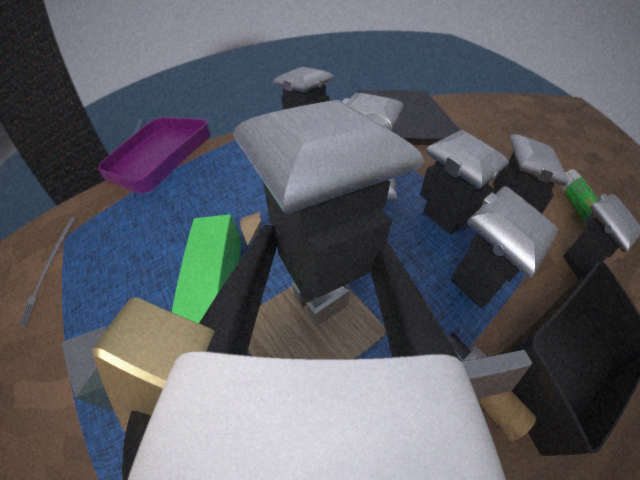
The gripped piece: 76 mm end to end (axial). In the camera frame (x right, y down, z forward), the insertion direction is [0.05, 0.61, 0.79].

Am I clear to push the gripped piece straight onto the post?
No. Tilt the gripped piece's back end 3.4° left and 4.1° toward the camera, pivoting on its leading end. Roll it 6.6° counterclockwise, as seen from its back end. Shift the gripped piece 1.5 mm left and 2.5 mm away from the camera. Then guide it straight on.
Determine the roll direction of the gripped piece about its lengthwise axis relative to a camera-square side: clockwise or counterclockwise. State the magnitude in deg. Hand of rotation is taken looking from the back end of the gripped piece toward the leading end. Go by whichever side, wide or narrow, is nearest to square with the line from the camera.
counterclockwise, 29.3°
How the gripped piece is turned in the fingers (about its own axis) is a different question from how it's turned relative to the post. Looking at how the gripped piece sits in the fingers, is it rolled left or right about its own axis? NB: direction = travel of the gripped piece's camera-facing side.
right
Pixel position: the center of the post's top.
[319, 285]
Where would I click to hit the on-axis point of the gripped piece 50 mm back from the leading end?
[321, 180]
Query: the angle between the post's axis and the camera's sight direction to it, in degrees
28.4°
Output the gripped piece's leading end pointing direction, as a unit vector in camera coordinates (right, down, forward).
[-0.01, 0.67, 0.74]
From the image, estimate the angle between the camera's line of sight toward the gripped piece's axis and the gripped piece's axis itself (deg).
37.5°
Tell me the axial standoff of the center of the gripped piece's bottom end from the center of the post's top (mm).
29.6 mm
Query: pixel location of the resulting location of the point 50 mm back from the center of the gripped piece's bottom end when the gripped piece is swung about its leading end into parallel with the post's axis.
[313, 187]
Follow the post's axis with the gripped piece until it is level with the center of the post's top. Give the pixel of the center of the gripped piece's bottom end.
[322, 288]
